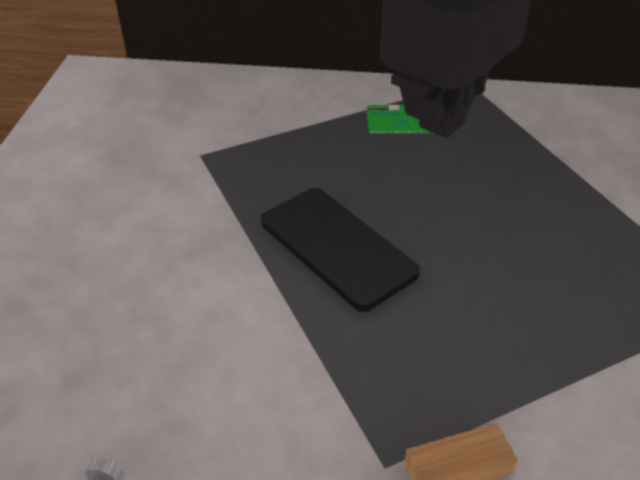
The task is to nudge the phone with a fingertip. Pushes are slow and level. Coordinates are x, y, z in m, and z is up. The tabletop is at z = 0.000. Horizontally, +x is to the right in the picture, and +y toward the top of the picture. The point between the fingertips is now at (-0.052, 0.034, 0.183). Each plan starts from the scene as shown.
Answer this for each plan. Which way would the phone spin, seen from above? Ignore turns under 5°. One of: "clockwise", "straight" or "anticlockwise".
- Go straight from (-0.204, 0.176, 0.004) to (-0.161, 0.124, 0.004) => anticlockwise
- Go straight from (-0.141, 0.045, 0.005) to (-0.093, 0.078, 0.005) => anticlockwise
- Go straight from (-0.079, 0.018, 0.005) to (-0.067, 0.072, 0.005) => anticlockwise
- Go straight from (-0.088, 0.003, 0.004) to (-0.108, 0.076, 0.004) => straight
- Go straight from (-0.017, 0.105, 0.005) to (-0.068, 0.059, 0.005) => clockwise
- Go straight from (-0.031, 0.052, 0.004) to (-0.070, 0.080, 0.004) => straight
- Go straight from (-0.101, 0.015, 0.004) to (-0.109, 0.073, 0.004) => anticlockwise
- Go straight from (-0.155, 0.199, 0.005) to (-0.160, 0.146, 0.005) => anticlockwise
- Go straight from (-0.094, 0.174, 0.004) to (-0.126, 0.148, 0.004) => anticlockwise
